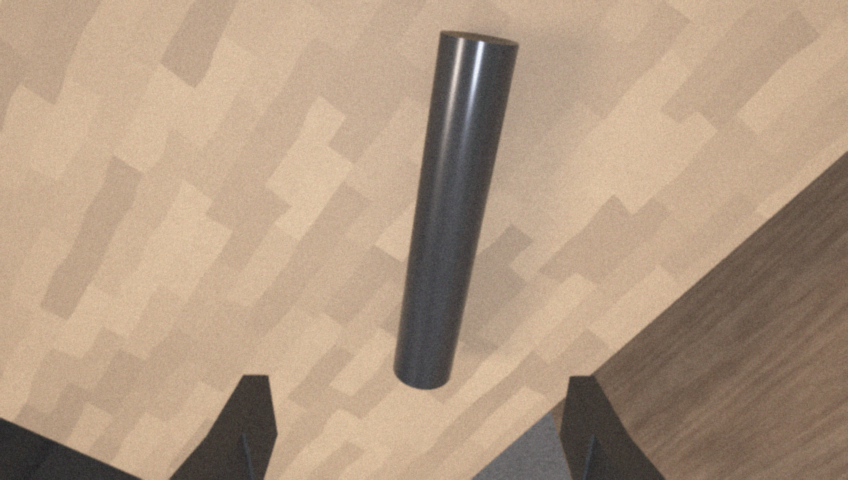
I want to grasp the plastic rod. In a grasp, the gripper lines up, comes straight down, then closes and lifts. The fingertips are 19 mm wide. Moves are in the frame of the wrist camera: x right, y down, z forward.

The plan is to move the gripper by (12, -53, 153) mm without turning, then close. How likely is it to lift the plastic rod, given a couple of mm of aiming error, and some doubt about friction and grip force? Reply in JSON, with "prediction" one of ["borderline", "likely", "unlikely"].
{"prediction": "likely"}
